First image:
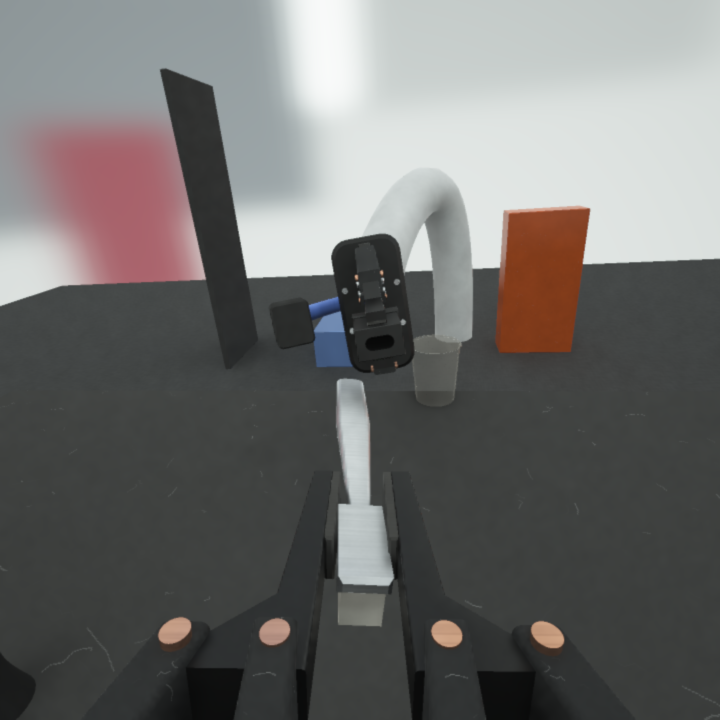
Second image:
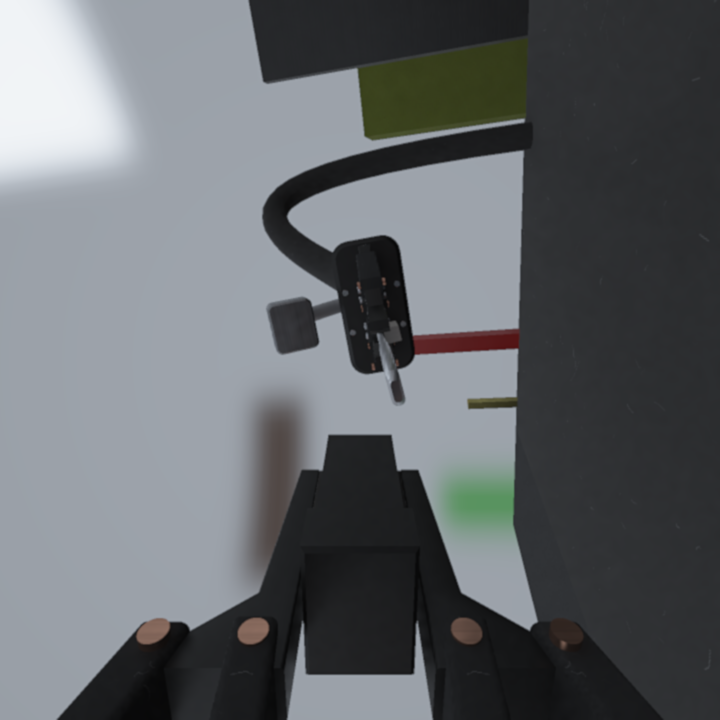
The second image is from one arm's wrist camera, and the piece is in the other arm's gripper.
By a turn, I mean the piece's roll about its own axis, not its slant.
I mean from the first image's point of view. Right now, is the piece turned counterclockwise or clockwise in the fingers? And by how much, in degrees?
5° clockwise
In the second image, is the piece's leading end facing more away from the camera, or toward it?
Toward
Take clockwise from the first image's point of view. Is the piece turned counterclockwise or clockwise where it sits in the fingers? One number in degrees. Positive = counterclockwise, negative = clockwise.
-5
